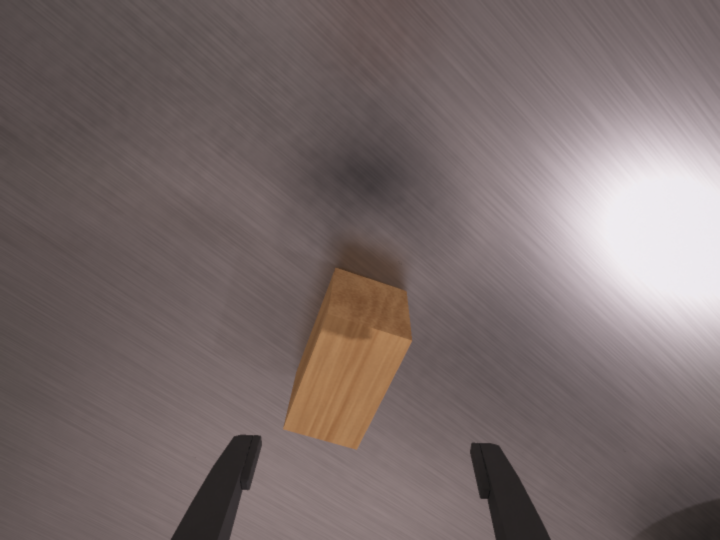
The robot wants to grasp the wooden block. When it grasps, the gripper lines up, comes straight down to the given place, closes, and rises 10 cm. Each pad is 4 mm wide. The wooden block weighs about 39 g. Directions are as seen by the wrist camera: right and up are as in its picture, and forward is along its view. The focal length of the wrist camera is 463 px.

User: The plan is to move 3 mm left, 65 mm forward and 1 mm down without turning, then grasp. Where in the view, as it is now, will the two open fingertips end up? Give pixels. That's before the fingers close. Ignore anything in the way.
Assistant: [286, 387] and [427, 392]

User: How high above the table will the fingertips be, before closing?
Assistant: 13 mm

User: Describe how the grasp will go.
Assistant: It's held firmly, and lifts cleanly.
